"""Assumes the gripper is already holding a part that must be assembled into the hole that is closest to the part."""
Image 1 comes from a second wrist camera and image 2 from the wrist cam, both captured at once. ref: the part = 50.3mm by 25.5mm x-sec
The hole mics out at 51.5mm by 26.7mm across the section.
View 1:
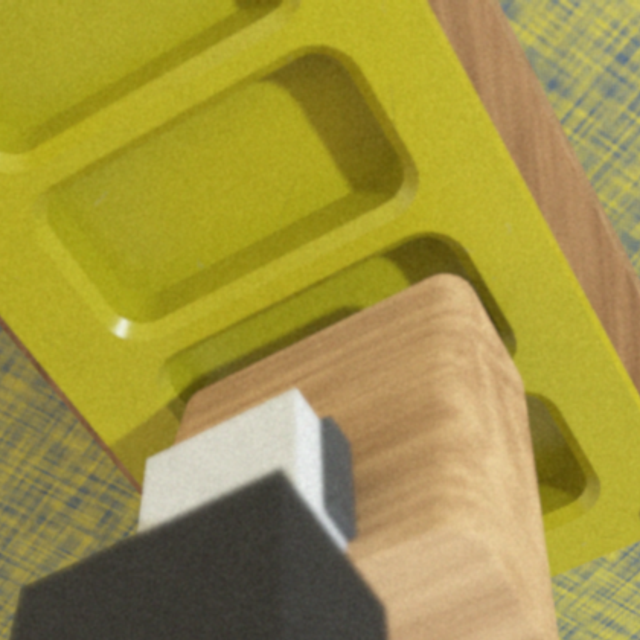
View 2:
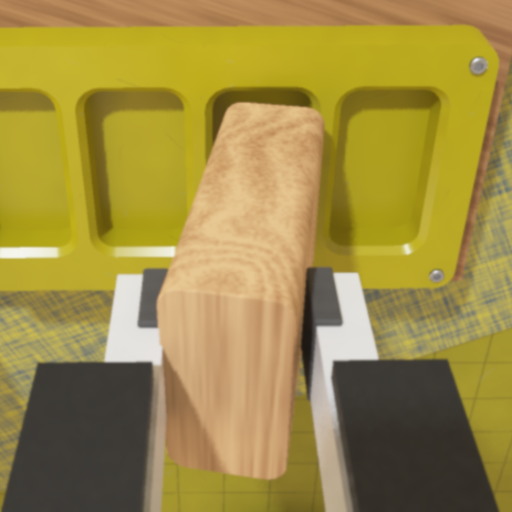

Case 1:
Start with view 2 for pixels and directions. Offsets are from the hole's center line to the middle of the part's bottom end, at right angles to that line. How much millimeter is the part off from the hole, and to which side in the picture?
3 mm to the right

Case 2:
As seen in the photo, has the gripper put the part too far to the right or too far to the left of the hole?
It has put it too far to the right.

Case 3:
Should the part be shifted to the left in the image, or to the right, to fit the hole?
It should be shifted to the left.

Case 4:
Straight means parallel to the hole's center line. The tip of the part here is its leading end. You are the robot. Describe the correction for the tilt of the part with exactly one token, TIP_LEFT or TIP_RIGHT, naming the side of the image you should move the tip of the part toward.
TIP_LEFT

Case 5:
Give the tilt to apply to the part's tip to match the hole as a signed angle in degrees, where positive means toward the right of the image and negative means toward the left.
-10.6°

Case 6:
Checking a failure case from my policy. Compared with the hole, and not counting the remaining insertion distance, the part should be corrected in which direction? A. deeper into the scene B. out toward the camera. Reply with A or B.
A
